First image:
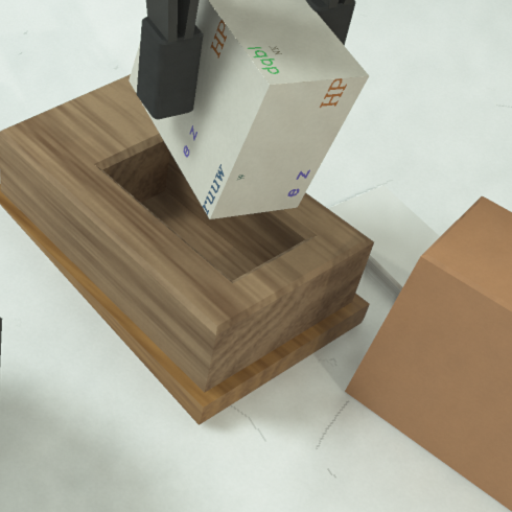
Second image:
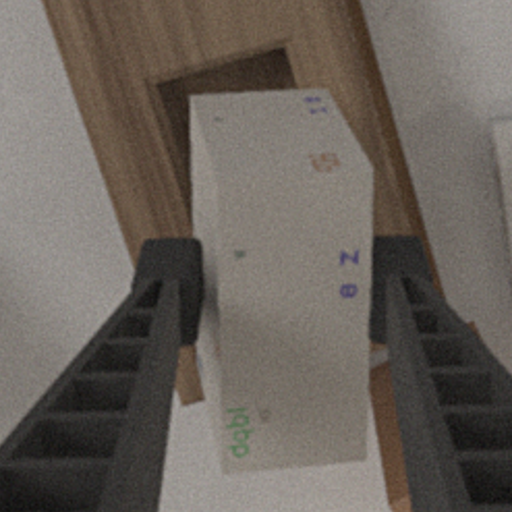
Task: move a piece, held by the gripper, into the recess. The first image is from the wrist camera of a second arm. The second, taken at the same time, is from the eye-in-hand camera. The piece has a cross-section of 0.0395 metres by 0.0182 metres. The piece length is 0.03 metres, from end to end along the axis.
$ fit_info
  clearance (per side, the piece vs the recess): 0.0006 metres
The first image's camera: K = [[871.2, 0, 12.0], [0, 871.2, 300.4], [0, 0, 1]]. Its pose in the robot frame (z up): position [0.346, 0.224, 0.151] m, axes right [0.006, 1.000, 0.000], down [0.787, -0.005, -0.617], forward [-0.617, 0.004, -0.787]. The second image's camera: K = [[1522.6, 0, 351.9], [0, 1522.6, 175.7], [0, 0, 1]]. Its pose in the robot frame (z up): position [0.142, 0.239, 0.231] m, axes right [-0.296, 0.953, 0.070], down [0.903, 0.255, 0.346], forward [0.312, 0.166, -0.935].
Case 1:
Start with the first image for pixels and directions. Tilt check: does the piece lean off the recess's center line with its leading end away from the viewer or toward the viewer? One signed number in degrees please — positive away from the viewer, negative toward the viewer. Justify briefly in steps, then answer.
If it were straight, the piece would be seen about 53° from end-on
It's seen about 53° from end-on
Its back end leans 53 - 53 = 0°
Final answer: 0
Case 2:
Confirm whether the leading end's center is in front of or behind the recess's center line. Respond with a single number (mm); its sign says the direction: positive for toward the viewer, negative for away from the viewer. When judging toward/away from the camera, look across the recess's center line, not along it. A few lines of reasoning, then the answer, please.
The first image: leading end at (208, 140), recess at (200, 198)
The second image: leading end at (259, 228), recess at (261, 197)
Let g be the gap along the axis, d the offset away from the first image's camera, and s the offset to the right in the first image
s ≈ -0.1 mm
In the first image it looks 11.1 mm out along the axis: 0.76 g + 0.65 d = 11.1
In the second image it looks 4.3 mm out along the axis: 0.29 g - 0.84 d + 0.46 s = 4.3
Solving: g = 14.7 mm, d = -0.1 mm
Final answer: 0.1
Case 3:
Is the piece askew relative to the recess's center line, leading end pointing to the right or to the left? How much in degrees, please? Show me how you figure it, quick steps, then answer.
Leading end at (208, 140)
20 mm back along its center line: (243, 54)
If it were straight, that would be at (222, 50)
The difference has a component of 21.4 px to the right
At about 5.79 px/mm, that's 21.4 / 5.79 = 3.7 mm
Its back end leans asin(3.7 / 20) = 11° that way, so its leading end points to the left
Final answer: 11° left
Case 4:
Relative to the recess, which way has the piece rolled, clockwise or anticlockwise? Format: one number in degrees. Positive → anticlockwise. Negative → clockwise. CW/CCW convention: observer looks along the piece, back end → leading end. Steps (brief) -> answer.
Across its leading end, its midline runs from (166, 145) to (249, 136)
Matched to the recess, that would run from (173, 154) to (242, 128)
So it's rolled about 16° clockwise
Final answer: -16
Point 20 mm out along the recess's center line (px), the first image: (212, 118)
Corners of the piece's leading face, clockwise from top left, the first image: (128, 80), (207, 74), (297, 207), (209, 219)
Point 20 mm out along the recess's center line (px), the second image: (260, 240)
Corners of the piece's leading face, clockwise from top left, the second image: (190, 95), (326, 88), (323, 350), (196, 360)
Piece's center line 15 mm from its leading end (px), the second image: (276, 274)
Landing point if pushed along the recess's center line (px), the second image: (260, 197)
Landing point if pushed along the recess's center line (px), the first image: (199, 198)
